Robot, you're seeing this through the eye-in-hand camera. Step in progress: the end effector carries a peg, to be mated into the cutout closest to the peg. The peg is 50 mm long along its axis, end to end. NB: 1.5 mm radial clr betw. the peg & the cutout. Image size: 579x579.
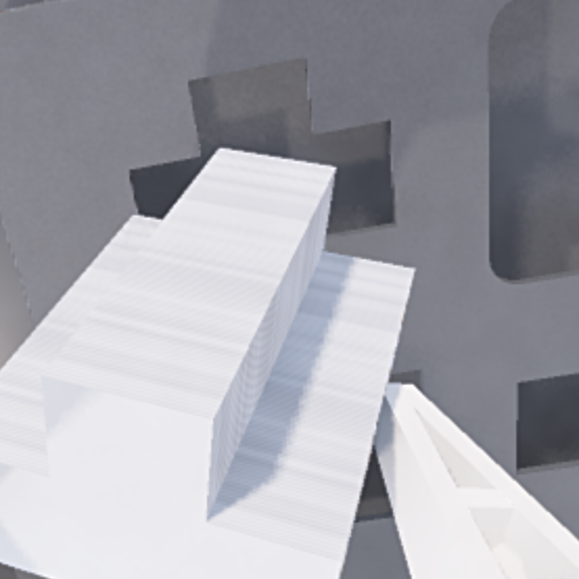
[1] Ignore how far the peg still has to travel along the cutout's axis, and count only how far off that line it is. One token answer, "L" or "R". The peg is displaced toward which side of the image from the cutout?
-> L
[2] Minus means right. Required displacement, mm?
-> -3.5 mm
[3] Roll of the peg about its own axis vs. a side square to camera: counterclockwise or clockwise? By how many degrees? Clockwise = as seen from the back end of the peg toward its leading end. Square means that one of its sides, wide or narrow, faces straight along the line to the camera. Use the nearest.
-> 17.7° counterclockwise
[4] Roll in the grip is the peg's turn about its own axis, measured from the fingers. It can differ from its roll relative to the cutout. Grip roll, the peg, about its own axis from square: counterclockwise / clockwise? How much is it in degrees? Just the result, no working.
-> 1.3° counterclockwise
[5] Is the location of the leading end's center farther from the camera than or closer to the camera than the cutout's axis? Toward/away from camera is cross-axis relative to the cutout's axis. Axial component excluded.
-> Farther
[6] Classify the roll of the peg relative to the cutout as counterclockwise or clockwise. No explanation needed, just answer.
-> Clockwise
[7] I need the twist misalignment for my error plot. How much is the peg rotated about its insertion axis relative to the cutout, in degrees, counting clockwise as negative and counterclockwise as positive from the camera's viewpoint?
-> -13.5°
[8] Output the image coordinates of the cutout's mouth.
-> [264, 198]
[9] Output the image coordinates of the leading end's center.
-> [262, 287]
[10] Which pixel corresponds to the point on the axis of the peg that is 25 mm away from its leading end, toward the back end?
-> [207, 395]
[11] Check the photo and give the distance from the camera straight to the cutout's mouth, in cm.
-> 14.0 cm
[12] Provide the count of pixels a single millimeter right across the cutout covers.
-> 6.2
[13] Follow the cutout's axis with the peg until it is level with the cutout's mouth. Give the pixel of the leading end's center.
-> [247, 222]
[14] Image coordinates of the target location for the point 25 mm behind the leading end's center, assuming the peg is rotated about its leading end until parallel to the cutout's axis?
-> [284, 383]
